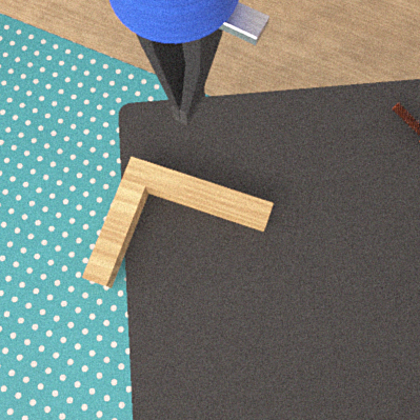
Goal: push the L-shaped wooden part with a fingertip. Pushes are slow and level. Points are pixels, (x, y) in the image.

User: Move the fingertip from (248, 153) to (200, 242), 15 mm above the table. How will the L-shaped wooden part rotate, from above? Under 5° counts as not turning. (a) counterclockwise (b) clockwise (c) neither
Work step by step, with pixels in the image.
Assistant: In the image, it goes mostly down.
The center of mass is at (165, 210).
The push's line passes right of the center of mass.
Pushing down, right of the center of mass, turns it clockwise.
Answer: b
